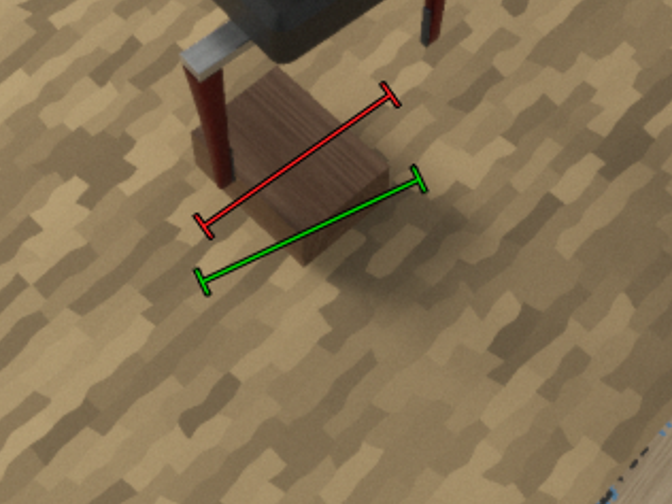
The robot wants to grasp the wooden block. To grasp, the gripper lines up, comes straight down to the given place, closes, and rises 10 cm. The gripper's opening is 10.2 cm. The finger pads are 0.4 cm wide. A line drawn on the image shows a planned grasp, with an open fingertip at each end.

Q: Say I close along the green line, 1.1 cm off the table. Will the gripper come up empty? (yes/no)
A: yes
